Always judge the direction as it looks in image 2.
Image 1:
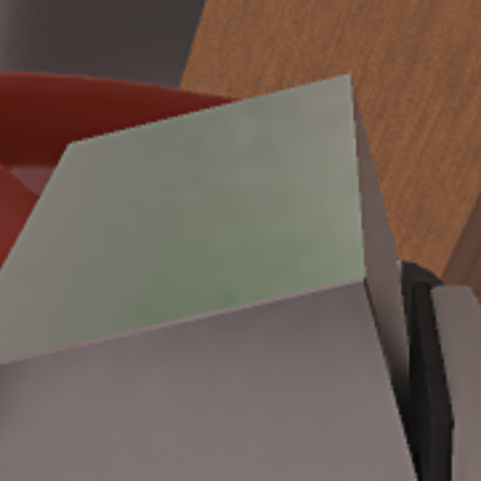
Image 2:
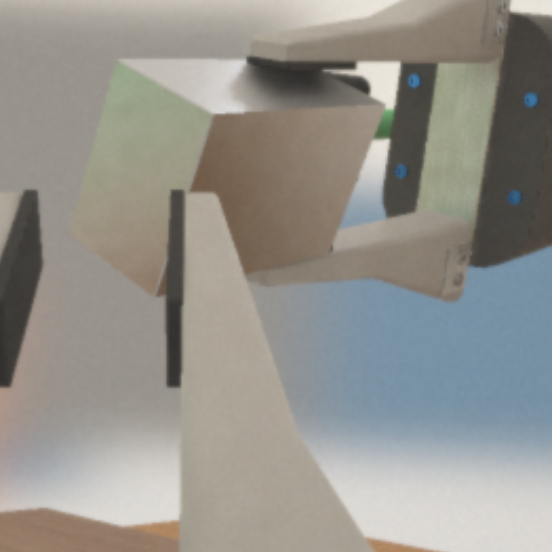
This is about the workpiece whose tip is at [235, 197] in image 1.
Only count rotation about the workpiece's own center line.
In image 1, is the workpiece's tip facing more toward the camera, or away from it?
Away
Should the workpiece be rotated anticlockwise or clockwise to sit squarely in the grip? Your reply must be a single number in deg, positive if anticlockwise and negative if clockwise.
14
